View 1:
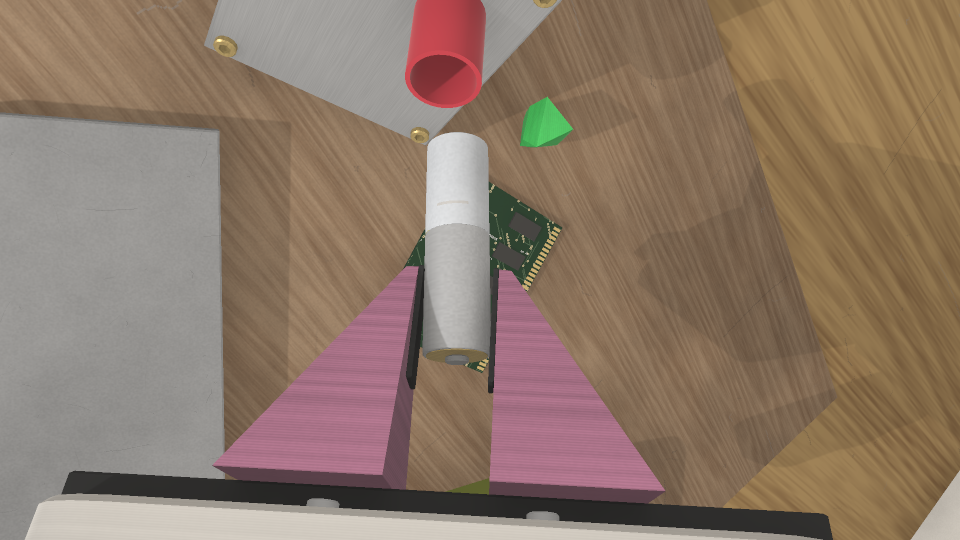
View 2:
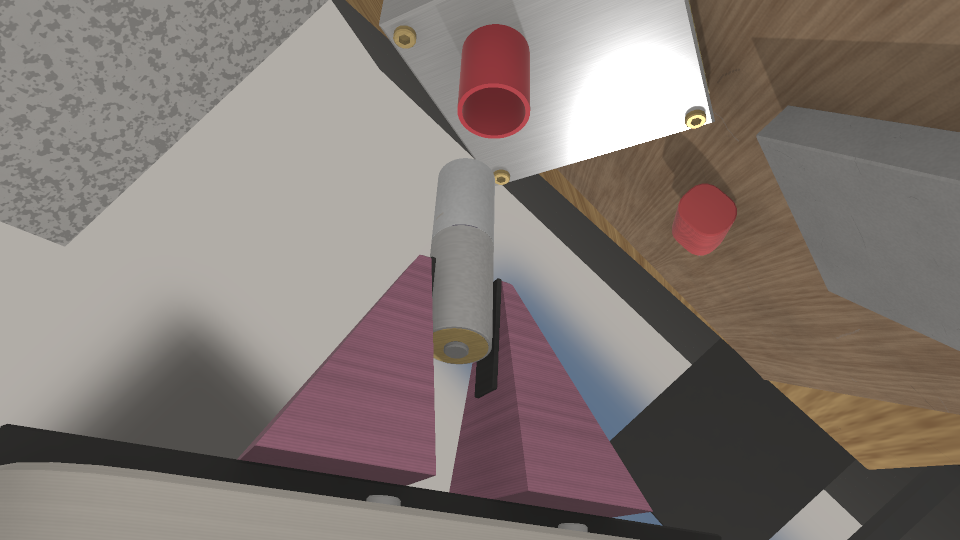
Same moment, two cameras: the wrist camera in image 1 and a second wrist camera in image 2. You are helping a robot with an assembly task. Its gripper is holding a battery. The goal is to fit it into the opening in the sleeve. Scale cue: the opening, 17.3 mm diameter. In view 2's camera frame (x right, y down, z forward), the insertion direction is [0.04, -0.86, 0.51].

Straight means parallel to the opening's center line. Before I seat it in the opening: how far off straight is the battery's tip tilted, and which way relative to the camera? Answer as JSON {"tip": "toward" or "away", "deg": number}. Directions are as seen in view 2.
{"tip": "away", "deg": 8}
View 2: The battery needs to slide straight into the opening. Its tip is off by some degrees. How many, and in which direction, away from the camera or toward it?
8 degrees, away from the camera.
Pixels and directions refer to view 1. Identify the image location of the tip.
[457, 148]
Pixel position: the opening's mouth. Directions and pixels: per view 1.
[443, 80]
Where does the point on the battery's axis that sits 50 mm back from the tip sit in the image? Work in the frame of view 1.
[456, 356]
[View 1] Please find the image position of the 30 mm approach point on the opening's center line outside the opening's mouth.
[433, 175]
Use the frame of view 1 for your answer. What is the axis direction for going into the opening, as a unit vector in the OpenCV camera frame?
[0.05, -0.89, 0.45]
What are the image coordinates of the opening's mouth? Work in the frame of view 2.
[493, 112]
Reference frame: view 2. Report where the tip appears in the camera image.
[466, 179]
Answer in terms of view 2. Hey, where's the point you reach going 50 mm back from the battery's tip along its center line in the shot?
[456, 347]
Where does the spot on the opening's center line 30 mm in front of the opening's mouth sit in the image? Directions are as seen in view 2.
[490, 198]
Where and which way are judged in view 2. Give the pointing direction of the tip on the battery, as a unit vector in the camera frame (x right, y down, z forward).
[0.03, -0.78, 0.62]
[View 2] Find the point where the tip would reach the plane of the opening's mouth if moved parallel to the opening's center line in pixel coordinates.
[470, 111]
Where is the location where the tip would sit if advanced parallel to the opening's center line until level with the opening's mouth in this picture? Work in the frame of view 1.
[464, 72]
